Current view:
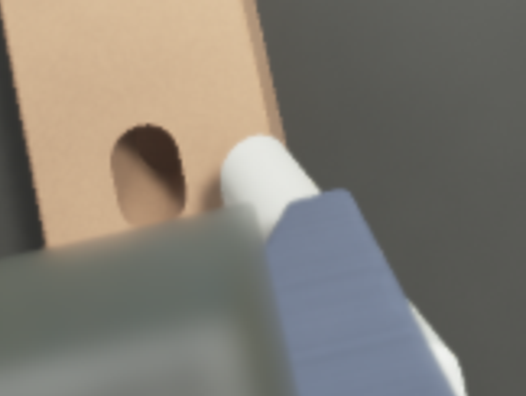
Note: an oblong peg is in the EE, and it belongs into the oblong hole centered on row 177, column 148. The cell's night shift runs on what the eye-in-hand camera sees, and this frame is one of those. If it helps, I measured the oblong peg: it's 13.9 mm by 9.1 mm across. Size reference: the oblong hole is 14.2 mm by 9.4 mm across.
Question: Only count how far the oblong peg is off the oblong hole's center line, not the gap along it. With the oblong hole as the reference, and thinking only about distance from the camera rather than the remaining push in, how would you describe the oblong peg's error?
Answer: Closer to the camera than the target
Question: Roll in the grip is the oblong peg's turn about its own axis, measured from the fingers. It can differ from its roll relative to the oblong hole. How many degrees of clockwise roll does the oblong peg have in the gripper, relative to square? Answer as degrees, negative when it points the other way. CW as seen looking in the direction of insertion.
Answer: 0
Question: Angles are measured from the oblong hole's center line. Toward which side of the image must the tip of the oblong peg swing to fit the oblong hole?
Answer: Right
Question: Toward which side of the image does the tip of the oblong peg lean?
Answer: Left
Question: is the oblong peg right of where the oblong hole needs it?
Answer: yes
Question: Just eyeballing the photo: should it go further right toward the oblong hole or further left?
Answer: It should go further left.
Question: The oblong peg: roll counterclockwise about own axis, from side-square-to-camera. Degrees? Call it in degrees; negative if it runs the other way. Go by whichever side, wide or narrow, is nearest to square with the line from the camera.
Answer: -21
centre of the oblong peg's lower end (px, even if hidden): [256, 187]
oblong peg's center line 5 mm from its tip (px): [270, 207]
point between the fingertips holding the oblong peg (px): [343, 311]
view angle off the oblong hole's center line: 24°
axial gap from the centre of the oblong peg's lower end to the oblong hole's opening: 9.6 mm
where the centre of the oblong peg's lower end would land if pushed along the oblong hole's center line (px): [257, 156]
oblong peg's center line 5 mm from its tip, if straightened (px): [256, 206]
